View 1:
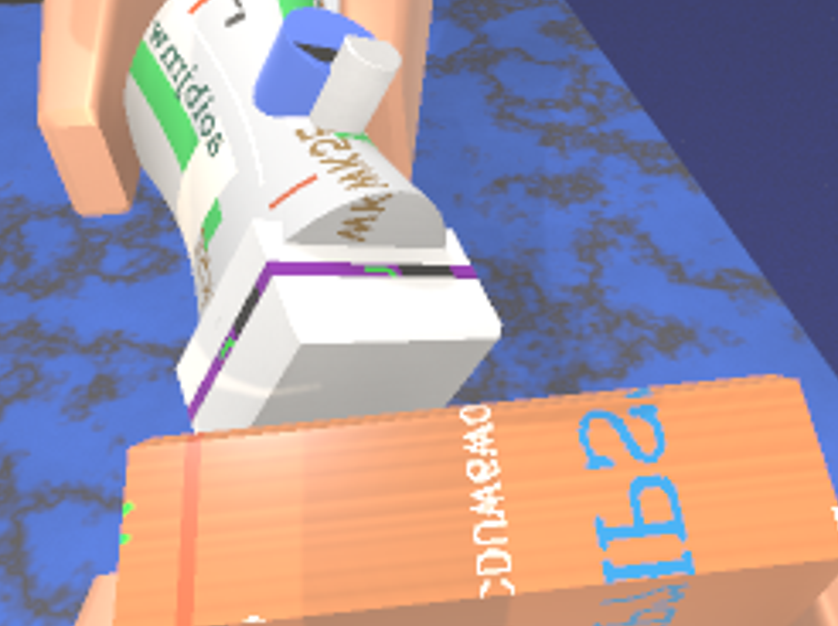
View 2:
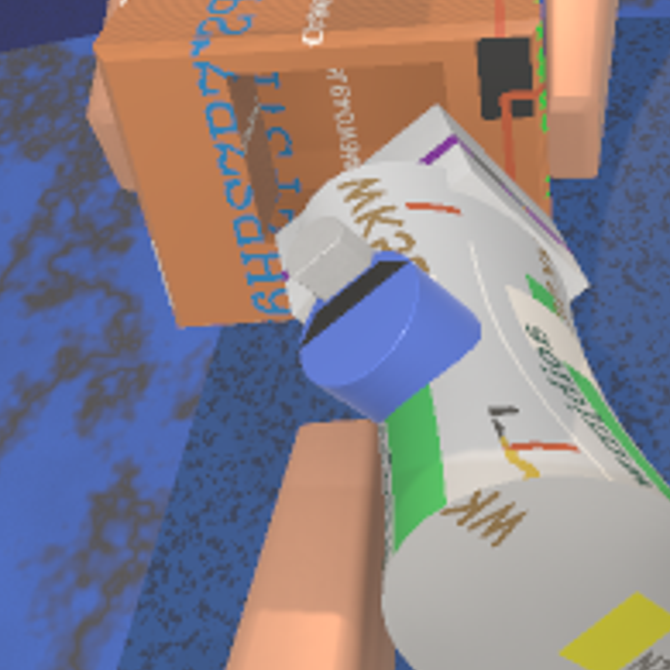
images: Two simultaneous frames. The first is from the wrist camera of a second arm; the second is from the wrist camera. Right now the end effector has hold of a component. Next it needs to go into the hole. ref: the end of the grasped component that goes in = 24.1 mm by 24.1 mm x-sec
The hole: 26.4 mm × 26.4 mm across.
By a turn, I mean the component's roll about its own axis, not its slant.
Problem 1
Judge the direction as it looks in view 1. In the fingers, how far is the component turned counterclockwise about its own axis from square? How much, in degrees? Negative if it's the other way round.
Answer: -31.9
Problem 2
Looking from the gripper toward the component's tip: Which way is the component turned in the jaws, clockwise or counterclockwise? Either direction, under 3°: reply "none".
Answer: Counterclockwise
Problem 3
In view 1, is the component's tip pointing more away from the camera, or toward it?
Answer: Toward
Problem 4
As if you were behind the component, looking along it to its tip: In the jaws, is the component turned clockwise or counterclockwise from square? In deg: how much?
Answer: Counterclockwise, 31.9°
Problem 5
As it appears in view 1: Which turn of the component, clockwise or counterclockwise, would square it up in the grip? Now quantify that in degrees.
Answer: Counterclockwise, 31.9°
